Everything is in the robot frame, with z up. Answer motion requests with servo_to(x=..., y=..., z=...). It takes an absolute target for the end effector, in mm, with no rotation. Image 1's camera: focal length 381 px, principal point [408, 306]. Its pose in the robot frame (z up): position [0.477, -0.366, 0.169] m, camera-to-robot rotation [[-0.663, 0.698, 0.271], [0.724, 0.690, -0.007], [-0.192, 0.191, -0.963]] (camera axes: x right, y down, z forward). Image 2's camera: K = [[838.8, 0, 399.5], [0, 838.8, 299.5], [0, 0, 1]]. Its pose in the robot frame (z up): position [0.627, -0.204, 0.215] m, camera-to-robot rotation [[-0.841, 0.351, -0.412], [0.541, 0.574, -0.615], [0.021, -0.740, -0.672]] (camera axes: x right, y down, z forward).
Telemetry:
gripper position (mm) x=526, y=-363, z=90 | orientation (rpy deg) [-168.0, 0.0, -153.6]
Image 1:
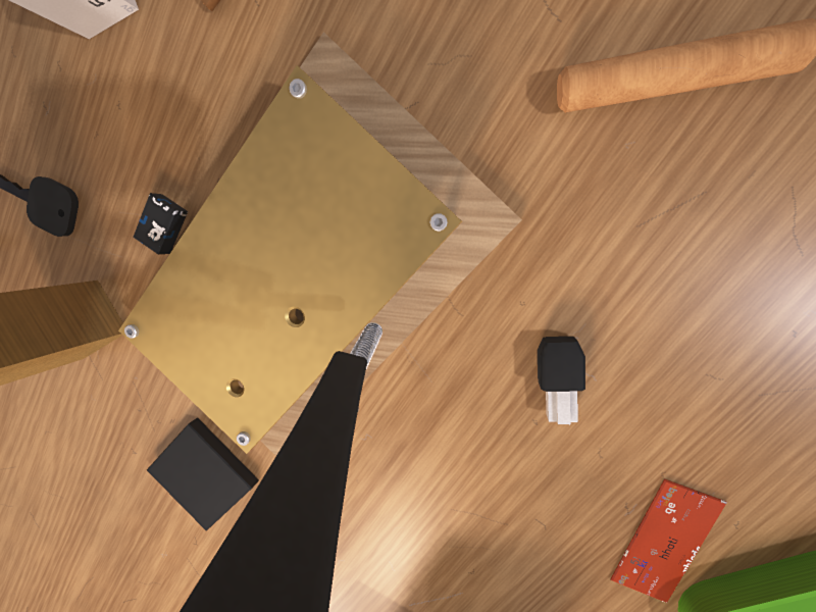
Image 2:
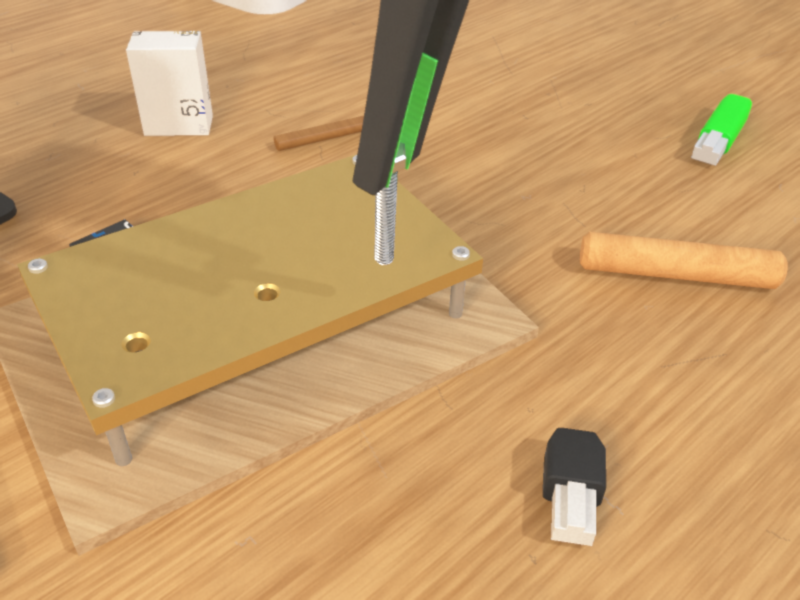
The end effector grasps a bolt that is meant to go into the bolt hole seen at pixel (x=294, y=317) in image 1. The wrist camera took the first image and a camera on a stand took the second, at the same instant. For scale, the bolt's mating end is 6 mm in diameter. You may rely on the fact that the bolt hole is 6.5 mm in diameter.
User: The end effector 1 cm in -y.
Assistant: servo_to(x=526, y=-373, z=90)
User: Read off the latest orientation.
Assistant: [-168.0, 0.0, -153.6]
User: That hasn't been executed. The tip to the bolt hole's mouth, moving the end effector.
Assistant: servo_to(x=554, y=-390, z=69)
